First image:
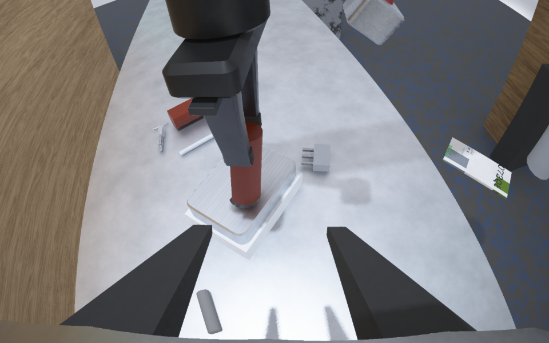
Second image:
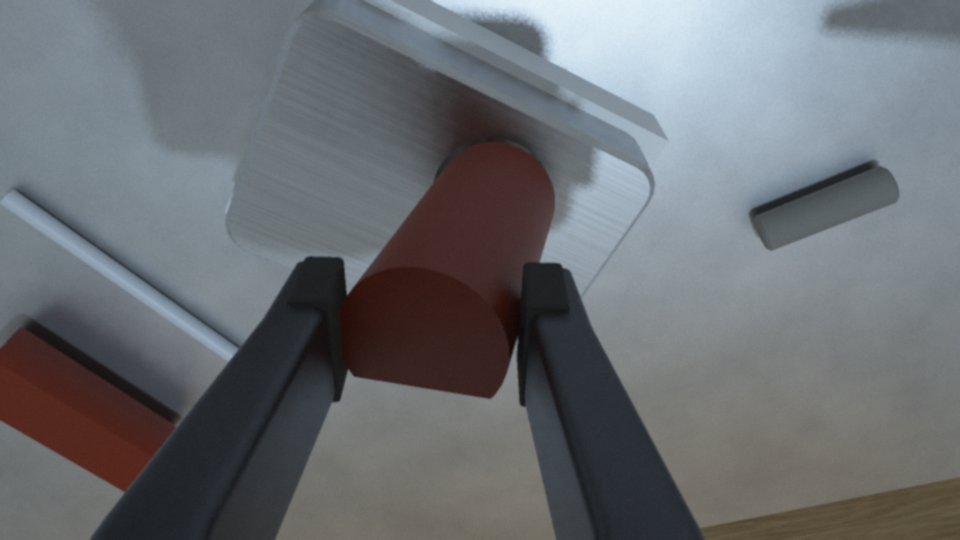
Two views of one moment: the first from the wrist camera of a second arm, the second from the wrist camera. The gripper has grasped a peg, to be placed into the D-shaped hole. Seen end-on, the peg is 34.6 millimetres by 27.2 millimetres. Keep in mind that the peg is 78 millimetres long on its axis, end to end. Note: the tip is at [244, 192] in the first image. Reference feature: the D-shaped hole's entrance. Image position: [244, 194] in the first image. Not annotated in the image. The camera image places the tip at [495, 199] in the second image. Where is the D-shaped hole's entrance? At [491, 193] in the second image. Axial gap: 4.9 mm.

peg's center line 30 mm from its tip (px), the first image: [243, 171]
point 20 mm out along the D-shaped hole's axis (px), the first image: [241, 183]
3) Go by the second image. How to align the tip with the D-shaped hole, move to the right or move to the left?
left
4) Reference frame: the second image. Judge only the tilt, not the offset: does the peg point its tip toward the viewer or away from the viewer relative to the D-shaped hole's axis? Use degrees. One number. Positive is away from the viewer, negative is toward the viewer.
6
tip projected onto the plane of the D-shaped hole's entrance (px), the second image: [495, 192]
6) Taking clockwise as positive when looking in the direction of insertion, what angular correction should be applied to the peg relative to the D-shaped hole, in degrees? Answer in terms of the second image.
25°
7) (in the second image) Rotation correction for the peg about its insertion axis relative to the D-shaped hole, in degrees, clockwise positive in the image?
+25
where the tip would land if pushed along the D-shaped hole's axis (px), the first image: [244, 195]
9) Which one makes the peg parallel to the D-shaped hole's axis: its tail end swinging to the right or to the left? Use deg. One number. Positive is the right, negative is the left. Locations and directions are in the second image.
11
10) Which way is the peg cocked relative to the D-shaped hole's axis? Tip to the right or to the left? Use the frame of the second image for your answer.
right
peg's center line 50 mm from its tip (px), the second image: [454, 280]
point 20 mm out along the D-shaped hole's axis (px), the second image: [492, 226]
